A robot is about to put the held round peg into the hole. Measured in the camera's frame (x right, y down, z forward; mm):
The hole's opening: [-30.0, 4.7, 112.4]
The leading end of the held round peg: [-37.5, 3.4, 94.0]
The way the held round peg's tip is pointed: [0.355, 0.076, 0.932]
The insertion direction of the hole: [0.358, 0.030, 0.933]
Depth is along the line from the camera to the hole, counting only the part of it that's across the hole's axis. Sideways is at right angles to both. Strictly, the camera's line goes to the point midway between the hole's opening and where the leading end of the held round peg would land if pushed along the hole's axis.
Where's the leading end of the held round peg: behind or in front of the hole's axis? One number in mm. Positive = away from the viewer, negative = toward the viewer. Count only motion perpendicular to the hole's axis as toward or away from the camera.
0.4

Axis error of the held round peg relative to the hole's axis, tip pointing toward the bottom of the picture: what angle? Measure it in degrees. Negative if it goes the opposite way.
3

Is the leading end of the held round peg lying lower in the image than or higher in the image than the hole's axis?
Higher
